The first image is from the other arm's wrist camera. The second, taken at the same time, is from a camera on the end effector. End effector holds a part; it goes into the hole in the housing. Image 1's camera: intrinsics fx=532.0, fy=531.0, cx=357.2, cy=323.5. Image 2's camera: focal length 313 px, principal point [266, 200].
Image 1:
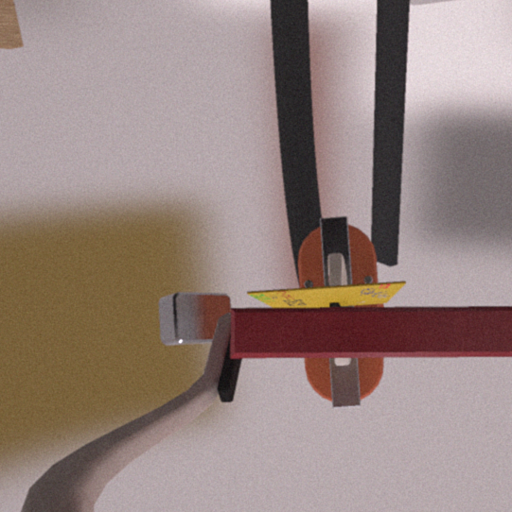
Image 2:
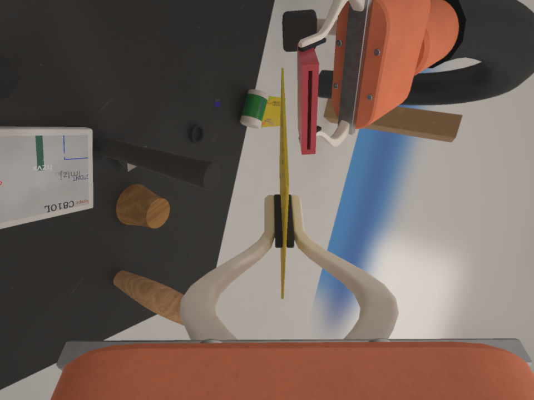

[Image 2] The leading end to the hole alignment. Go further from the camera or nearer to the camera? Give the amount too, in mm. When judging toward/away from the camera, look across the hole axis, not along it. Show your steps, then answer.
Leading end at [281, 121], hole at [309, 114]
Gap along the axis ≈ 38.0 mm
Pushed straight in, it lands at [279, 89]
Its miss has a component of 30.0 px nearer to the camera
Scale that way ≈ 1.49 px/mm
Offset = 30.0 / 1.49 = 20.1 mm
Final answer: 20.1 mm further

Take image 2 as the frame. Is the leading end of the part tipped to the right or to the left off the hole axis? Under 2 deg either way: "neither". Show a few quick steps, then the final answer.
Leading end at [281, 121]
50 mm back along its center line: [282, 181]
If it were straight, that would be at [285, 185]
The difference has a component of 1.9 px to the left
At about 2.49 px/mm, that's 1.9 / 2.49 = 0.8 mm
Its tail end leans asin(0.8 / 50) = 1° that way, so its leading end points to the right
Final answer: neither

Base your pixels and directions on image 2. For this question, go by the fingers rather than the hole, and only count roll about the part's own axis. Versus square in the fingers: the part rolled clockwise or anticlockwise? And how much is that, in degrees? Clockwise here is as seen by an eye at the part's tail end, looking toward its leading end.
0 deg

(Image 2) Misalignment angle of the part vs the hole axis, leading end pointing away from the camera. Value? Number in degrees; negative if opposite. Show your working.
If it were straight, the part would be seen about 30° from end-on
It's seen about 28° from end-on
Its tail end leans 30 - 28 = 2° nearer to the camera, so its leading end points further from the camera
Final answer: 2

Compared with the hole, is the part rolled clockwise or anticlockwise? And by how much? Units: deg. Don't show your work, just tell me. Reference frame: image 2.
4 deg clockwise

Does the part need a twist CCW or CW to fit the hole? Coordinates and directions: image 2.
It needs a 4° twist CCW.

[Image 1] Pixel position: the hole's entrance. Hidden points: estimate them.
[385, 338]

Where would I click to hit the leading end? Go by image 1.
[326, 287]

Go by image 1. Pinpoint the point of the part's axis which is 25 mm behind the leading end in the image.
[328, 294]

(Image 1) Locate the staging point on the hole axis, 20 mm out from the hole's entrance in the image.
[382, 340]

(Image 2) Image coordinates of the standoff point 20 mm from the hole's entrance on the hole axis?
[312, 131]

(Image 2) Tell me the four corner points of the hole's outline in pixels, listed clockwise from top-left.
[308, 71], [312, 71], [310, 149], [307, 149]

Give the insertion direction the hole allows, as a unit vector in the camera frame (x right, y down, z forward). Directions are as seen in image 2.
[0.00, -0.70, 0.72]

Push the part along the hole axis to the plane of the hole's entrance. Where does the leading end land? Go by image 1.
[316, 269]
